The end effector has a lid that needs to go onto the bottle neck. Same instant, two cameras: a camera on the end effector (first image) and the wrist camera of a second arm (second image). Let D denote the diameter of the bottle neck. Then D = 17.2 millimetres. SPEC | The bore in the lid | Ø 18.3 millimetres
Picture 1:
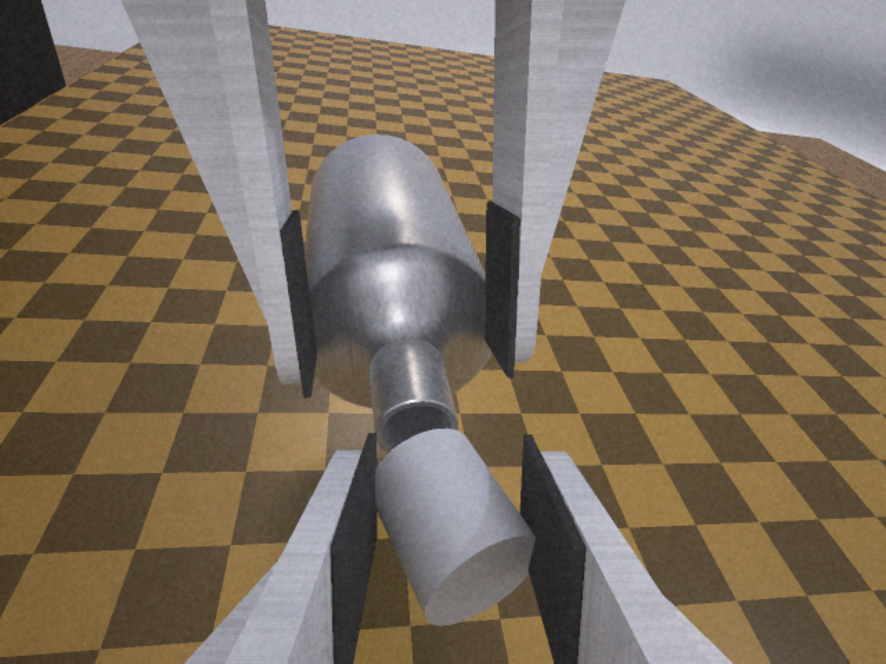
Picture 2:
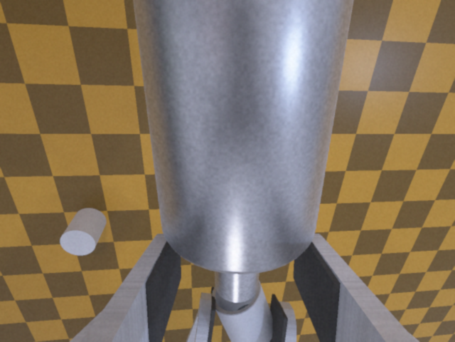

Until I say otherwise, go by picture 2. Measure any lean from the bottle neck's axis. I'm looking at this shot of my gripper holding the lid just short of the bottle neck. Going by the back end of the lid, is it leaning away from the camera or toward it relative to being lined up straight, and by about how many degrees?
Away from the camera, 2°

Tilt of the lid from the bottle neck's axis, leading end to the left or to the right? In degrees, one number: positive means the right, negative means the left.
-17

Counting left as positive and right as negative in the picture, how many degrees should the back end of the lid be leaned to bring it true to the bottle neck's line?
17°

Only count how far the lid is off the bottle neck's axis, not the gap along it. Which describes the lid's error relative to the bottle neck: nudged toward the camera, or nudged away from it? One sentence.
It's nudged away from the camera.

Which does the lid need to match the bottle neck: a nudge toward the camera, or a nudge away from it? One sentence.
It needs a nudge toward the camera.
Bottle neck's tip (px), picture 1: (417, 431)
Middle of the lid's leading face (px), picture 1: (420, 469)
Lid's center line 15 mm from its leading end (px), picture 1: (457, 532)
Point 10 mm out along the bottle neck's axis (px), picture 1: (423, 470)
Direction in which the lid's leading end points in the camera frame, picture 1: [-0.46, -0.54, 0.71]
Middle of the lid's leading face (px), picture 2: (235, 290)
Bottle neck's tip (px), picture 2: (236, 284)
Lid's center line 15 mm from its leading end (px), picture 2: (245, 313)
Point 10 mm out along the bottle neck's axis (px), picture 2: (236, 302)
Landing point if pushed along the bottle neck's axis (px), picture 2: (236, 278)
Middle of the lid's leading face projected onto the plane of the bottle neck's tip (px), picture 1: (416, 441)

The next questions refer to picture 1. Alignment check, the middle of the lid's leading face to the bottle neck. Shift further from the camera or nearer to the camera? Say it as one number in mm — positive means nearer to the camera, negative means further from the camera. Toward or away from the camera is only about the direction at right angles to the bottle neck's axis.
3.0

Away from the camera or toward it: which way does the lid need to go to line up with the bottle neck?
toward

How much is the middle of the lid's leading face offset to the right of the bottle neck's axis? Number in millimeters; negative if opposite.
-0.5
